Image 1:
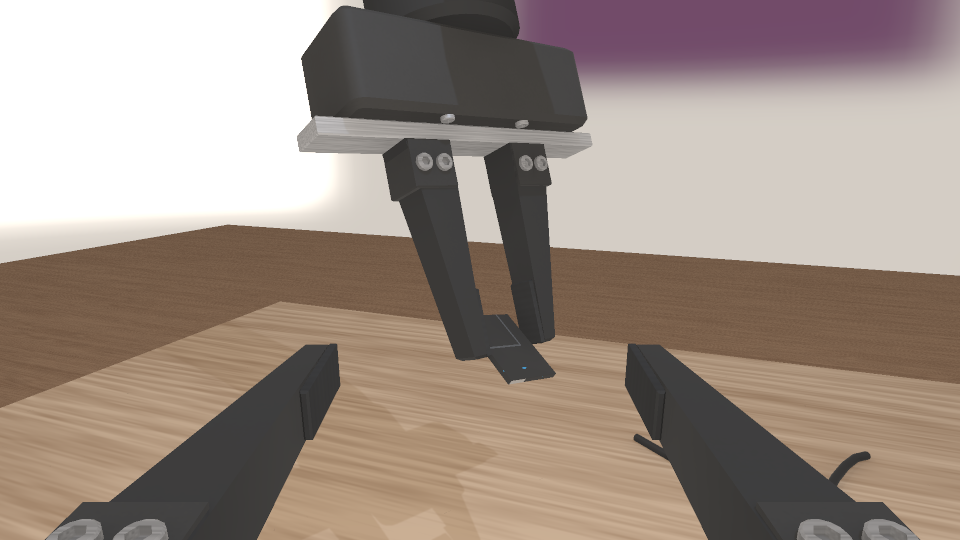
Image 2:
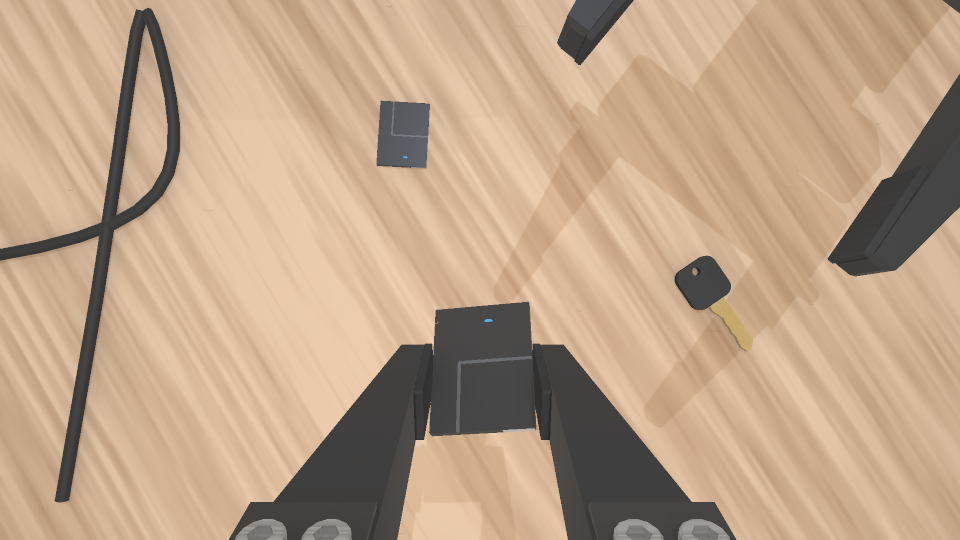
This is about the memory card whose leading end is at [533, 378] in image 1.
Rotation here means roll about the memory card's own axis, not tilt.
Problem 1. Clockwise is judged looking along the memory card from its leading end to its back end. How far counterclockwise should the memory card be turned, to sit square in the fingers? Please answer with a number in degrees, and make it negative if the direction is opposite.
10.0
